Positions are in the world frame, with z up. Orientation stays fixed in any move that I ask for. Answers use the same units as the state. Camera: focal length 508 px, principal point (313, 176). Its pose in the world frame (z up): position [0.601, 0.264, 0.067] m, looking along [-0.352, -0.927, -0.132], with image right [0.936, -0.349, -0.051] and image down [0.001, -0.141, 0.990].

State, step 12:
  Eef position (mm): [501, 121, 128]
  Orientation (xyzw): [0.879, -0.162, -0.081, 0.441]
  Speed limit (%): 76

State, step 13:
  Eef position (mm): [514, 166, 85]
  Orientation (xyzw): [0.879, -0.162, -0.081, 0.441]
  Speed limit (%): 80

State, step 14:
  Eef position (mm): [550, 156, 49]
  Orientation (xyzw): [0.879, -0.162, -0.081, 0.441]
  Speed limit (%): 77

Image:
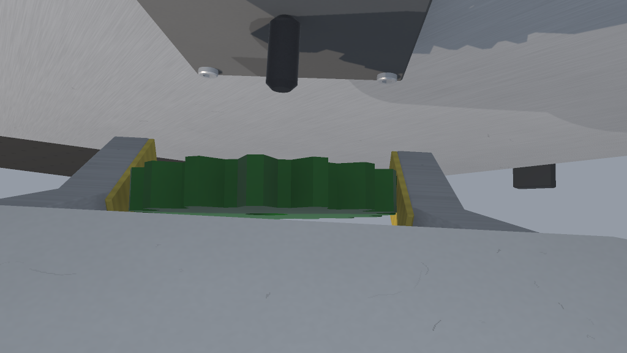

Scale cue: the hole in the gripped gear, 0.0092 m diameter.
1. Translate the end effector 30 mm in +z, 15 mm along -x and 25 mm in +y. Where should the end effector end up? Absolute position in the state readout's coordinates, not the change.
[535, 181, 79]
